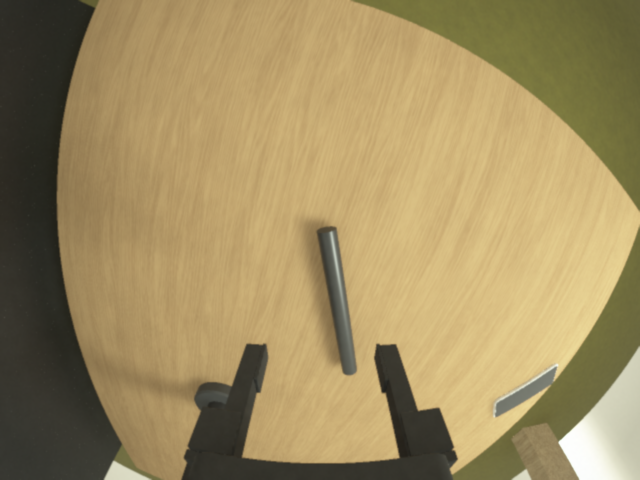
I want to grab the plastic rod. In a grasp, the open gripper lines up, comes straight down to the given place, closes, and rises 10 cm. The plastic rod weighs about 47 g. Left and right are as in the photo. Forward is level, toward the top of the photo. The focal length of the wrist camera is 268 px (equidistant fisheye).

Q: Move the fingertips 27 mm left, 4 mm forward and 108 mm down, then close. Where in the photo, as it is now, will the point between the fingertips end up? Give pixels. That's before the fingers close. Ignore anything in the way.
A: [294, 272]

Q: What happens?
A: A finger hits the plastic rod on the way in.

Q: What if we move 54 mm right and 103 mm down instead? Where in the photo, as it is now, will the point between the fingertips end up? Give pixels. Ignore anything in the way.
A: [376, 279]

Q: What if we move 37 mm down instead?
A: [321, 319]

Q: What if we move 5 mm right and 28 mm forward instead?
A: [330, 317]

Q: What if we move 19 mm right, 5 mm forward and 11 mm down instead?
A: [350, 335]
